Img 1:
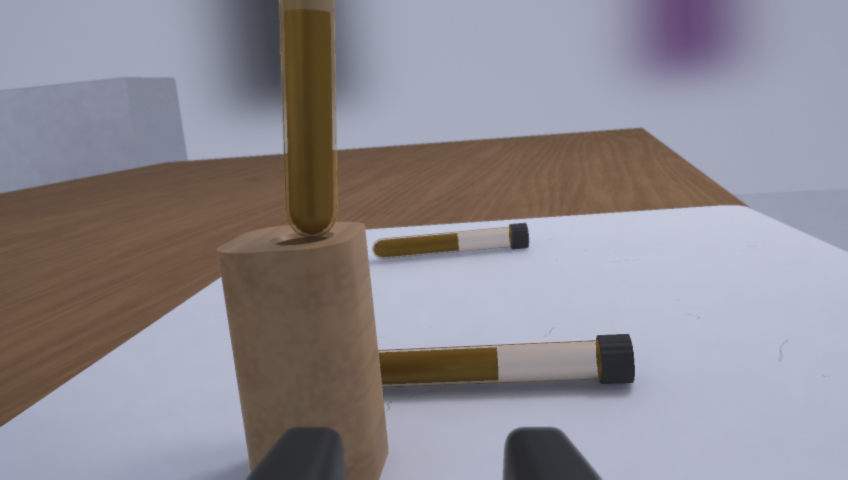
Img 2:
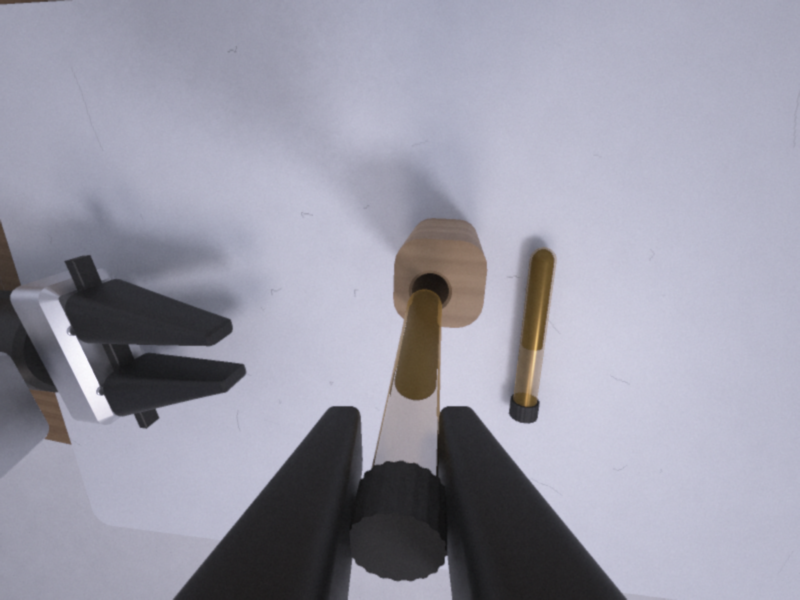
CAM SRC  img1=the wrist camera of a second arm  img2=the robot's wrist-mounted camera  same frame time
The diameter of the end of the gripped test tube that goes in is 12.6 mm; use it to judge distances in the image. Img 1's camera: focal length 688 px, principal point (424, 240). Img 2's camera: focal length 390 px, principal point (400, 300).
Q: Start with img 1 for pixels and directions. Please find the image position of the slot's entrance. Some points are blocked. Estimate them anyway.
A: (301, 237)
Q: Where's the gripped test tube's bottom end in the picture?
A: (312, 236)
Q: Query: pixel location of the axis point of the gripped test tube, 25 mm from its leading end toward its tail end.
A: (309, 133)
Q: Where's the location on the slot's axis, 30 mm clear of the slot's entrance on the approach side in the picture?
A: (286, 115)
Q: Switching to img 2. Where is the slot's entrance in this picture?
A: (430, 291)
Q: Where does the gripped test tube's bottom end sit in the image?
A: (425, 300)
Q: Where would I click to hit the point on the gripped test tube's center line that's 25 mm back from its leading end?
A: (421, 331)
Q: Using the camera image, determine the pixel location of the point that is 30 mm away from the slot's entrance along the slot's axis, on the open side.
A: (424, 320)
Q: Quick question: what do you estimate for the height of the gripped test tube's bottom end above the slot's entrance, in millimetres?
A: 0
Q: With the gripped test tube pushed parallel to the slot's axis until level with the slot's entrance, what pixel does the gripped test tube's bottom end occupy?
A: (425, 299)
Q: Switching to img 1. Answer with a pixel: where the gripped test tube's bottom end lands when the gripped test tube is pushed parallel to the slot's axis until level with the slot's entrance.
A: (312, 238)
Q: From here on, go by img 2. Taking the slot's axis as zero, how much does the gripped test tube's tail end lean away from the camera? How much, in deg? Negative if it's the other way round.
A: 5
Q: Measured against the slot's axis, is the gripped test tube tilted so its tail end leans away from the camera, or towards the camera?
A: Away
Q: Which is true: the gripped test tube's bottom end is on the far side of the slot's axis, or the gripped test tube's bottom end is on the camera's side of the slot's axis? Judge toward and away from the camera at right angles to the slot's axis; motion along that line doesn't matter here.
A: Far side
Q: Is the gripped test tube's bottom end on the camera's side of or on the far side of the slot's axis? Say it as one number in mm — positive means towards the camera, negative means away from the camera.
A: -3
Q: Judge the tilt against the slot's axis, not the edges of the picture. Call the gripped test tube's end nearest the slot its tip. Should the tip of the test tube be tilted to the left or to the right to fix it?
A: The tip should be tilted to the right.
